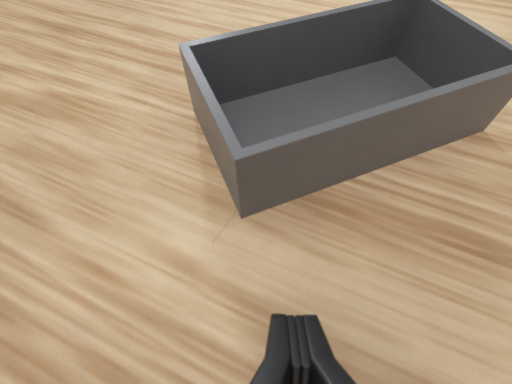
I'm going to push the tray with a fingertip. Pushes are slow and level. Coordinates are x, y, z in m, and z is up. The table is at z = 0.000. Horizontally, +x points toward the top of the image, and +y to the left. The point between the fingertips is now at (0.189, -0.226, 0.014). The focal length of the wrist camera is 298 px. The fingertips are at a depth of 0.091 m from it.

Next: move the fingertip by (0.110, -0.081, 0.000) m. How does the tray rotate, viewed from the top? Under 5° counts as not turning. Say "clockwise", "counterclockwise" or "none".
counterclockwise

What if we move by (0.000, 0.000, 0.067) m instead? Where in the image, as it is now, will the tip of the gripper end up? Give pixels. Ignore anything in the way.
(346, 230)

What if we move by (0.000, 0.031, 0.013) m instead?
(182, 322)

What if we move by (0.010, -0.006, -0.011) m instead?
(304, 306)

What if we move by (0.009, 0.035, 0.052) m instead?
(122, 225)
